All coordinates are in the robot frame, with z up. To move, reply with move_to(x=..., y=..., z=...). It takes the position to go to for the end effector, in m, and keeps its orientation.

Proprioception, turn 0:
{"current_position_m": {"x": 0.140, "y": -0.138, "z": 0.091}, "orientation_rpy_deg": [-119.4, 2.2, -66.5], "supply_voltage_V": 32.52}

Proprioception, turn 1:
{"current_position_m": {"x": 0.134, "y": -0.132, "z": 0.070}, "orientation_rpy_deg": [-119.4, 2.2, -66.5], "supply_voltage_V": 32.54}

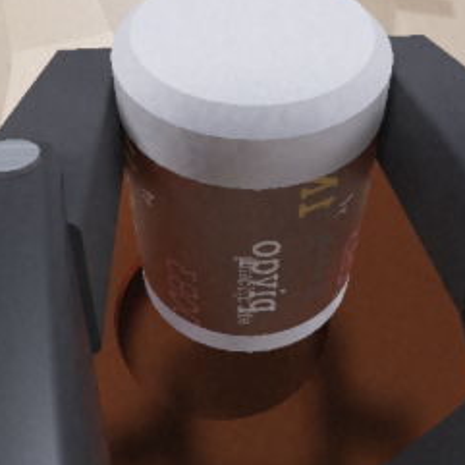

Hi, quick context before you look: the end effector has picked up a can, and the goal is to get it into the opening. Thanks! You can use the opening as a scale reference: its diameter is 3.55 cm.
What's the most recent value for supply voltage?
32.54 V
